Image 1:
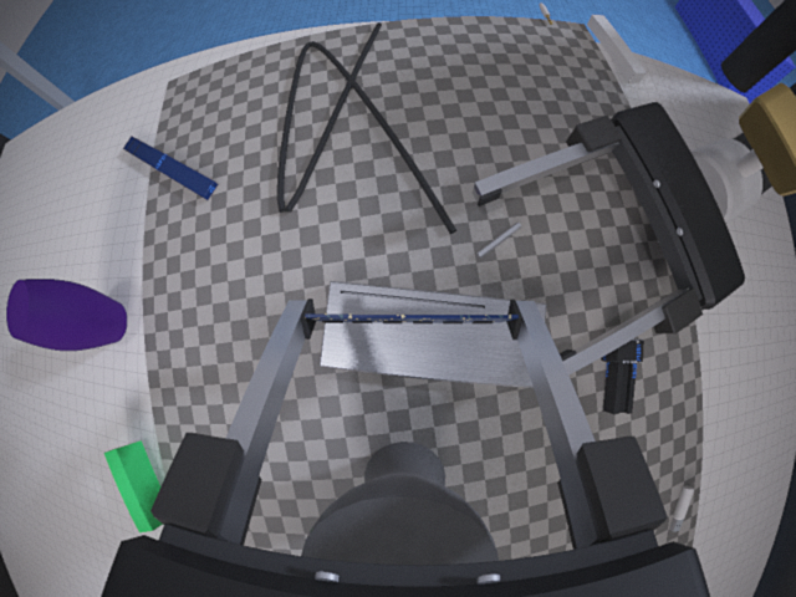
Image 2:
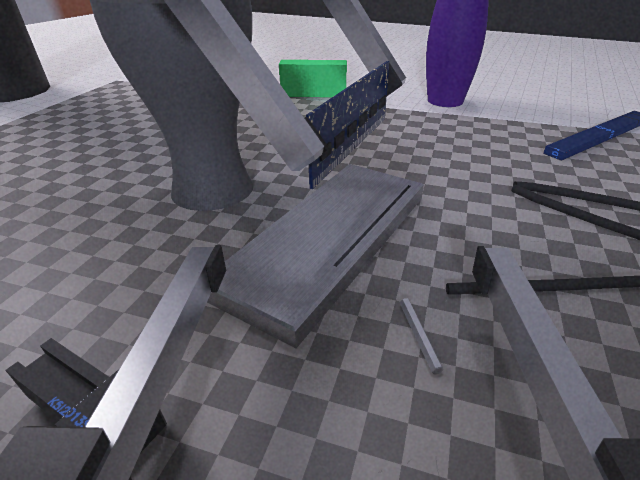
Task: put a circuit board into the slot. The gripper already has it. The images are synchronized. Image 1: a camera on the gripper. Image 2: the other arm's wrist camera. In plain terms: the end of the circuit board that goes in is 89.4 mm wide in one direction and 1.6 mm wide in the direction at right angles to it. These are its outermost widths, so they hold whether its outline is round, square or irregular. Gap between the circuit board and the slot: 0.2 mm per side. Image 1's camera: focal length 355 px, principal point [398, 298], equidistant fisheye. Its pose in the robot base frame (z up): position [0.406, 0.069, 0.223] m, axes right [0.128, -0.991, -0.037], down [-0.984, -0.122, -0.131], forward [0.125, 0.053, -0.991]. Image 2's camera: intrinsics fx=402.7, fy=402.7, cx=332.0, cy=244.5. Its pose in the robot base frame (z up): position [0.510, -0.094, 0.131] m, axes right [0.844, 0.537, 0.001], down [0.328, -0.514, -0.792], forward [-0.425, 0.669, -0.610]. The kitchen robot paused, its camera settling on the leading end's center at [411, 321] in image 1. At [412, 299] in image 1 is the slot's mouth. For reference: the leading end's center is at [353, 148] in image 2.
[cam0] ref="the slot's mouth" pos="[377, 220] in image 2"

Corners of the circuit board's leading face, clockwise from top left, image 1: [327, 319], [495, 319], [495, 322], [327, 322]
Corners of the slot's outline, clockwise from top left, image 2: [407, 186], [410, 187], [338, 264], [335, 263]
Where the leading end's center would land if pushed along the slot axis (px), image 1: [411, 325]
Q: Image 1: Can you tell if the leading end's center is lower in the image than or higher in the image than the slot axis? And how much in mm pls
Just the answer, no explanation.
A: 16.0 mm lower
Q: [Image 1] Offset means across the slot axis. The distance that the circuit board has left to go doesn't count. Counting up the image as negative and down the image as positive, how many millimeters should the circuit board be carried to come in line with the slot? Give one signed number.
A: -16.0 mm
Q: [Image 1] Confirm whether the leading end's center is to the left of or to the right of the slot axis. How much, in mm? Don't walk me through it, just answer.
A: 0.8 mm left
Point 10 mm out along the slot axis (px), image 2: [378, 204]
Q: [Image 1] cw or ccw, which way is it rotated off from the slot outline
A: ccw
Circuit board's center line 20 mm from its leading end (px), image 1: [411, 318]
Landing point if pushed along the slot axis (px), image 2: [350, 212]
